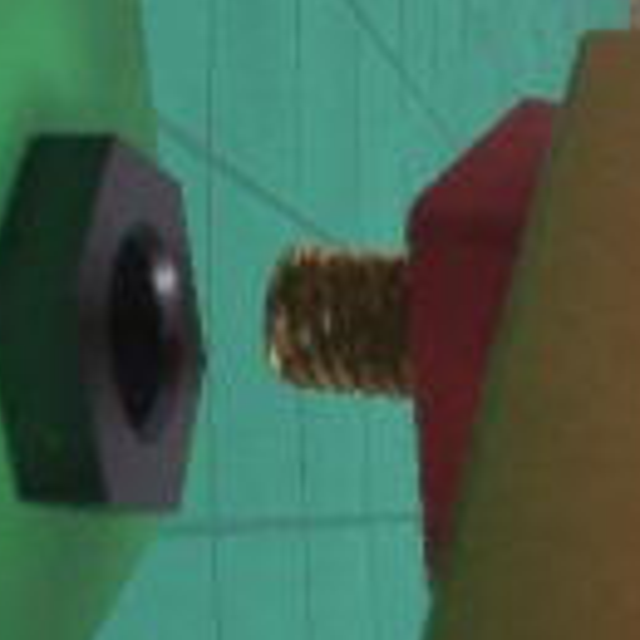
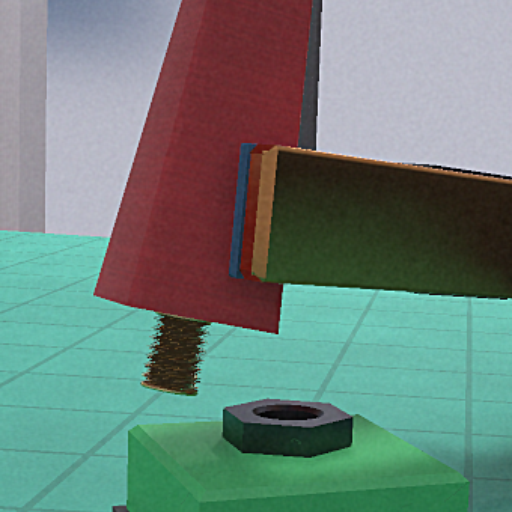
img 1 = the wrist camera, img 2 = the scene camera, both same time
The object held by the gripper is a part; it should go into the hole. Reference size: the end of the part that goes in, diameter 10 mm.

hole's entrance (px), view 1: [146, 332]
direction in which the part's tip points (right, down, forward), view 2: [-0.20, 0.98, 0.01]
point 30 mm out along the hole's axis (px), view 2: [295, 237]
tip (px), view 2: [168, 390]
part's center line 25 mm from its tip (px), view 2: [198, 245]
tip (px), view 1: [290, 313]
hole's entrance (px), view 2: [288, 412]
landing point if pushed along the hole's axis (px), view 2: [168, 409]
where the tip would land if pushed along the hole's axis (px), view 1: [244, 314]
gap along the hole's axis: 3.2 mm
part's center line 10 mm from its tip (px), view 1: [434, 330]
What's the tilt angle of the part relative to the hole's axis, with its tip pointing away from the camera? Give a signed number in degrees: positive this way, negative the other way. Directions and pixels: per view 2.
-7.3
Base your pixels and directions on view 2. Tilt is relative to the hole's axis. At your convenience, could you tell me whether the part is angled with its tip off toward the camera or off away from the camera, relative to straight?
Toward
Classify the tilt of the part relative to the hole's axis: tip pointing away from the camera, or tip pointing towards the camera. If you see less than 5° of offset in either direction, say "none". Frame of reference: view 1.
away
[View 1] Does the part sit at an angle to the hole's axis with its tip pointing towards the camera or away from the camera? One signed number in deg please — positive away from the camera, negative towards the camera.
8.9
